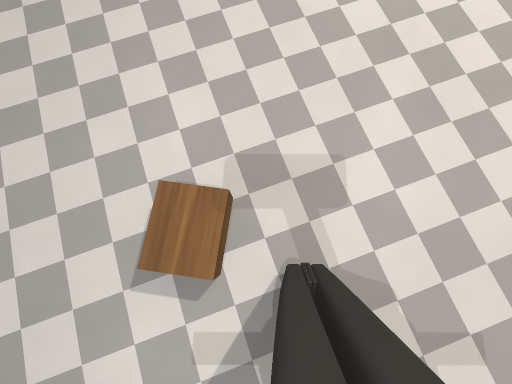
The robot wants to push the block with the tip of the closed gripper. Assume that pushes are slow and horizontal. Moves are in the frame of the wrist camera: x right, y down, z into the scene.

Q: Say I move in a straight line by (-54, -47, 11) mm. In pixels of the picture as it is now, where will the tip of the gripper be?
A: (195, 178)

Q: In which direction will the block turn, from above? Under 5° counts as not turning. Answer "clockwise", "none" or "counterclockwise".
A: counterclockwise

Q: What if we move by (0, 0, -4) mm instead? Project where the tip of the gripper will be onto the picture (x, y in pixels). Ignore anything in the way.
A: (305, 281)
